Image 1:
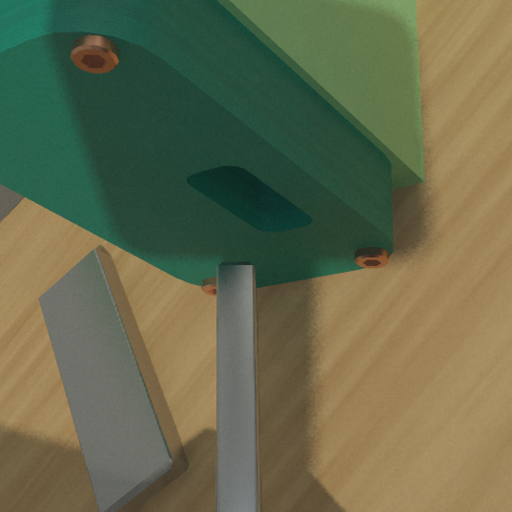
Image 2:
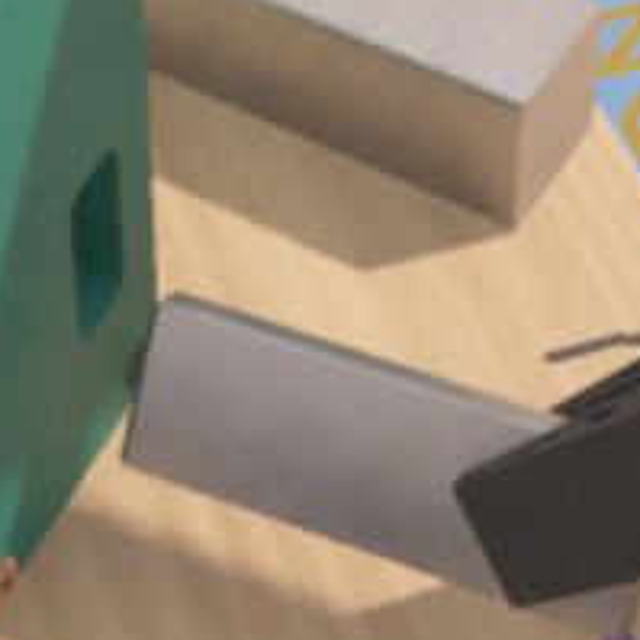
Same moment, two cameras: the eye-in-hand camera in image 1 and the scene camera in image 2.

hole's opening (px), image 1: [251, 201]
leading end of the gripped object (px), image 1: [238, 282]
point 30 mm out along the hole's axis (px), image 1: [240, 400]
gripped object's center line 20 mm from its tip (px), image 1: [239, 410]
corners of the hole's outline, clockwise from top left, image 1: [178, 178], [235, 162], [319, 223], [265, 234]
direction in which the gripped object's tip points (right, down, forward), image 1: [0.01, -0.86, 0.50]
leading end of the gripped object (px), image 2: [142, 375]
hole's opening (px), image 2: [98, 246]
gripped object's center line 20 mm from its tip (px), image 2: [322, 436]
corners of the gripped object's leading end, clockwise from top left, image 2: [152, 304], [166, 294], [133, 445], [118, 457]
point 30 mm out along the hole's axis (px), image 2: [357, 343]
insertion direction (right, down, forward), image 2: [-0.89, -0.26, 0.37]
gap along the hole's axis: 9.0 mm
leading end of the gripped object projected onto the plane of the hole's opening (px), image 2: [67, 346]
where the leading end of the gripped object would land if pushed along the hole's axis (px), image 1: [241, 229]
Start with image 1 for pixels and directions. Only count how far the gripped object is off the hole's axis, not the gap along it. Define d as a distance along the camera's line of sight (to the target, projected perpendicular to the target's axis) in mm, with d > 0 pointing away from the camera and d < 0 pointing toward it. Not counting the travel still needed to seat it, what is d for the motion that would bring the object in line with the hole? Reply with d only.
-10.8
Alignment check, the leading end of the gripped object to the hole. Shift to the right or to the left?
right
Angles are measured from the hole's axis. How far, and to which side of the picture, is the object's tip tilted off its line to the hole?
4° to the left
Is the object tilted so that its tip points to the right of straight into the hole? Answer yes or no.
no
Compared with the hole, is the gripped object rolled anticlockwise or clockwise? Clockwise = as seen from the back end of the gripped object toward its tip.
clockwise
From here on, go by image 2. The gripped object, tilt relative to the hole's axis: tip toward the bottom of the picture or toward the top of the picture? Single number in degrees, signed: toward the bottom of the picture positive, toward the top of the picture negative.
2
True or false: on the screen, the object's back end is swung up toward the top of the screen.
True
